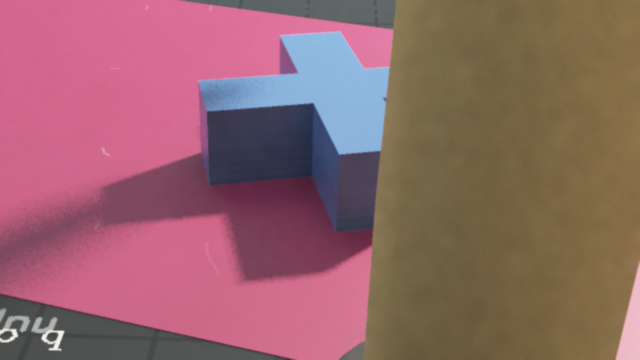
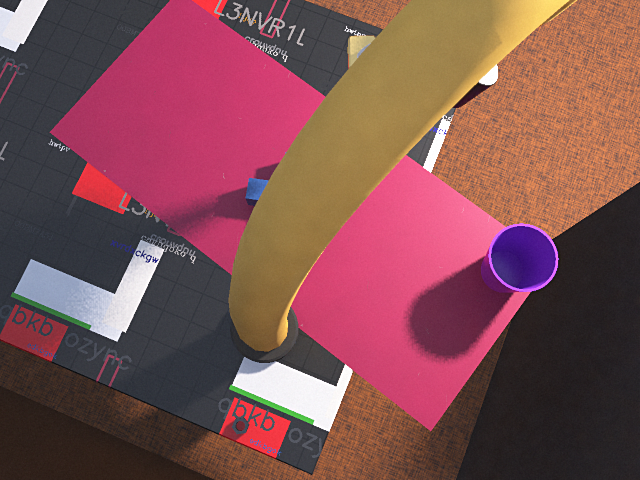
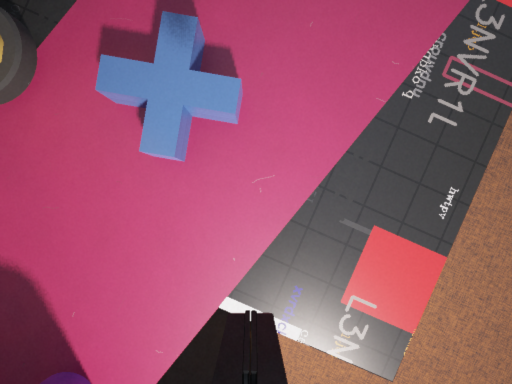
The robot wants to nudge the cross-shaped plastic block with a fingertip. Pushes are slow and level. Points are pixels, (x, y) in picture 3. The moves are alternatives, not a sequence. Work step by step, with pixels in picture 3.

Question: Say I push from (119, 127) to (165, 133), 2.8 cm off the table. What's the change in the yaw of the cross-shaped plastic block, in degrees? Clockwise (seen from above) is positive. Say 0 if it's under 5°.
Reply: Center of mass: (174, 91)
Looking along the push, its line passes 3.9 cm right of the center of mass.
Pushing on the right turns it counterclockwise.
Answer: -20

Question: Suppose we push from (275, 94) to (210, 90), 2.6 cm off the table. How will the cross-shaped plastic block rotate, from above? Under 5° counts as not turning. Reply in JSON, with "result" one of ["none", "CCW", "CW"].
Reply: Center of mass: (174, 91)
The line of the push goes through the center of mass.
That leaves almost no lever to turn it.
Answer: {"result": "none"}
